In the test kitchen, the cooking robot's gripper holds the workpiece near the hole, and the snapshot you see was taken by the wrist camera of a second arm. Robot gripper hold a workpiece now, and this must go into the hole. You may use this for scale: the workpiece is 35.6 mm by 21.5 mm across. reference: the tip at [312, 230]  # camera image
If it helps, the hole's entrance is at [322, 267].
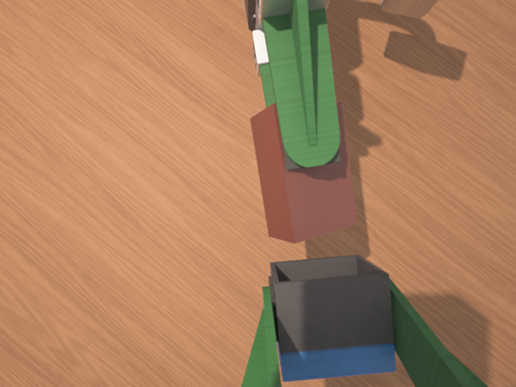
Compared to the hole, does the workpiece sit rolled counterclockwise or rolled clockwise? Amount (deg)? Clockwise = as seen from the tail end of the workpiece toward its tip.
26° counterclockwise

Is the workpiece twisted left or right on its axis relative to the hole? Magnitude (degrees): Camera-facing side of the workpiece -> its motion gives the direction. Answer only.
26° right

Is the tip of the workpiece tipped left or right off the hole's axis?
Right

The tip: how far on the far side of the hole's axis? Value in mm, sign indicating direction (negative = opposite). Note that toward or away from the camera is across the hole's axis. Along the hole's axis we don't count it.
+14.0

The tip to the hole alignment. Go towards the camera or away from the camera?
Towards

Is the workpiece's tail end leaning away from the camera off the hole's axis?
No

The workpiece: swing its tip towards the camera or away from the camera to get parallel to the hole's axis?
Towards

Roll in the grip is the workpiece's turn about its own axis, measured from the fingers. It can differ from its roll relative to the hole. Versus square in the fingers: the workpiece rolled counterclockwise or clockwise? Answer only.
Counterclockwise

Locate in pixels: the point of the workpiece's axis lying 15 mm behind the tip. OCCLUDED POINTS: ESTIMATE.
[308, 198]

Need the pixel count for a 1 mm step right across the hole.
2.5

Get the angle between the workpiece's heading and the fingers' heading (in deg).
0

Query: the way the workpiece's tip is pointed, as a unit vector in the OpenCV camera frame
[0.16, 0.99, 0.06]

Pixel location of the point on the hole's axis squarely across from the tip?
[319, 236]

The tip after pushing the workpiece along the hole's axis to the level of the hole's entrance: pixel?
[314, 258]

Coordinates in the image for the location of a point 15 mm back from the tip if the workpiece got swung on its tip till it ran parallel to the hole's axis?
[310, 198]
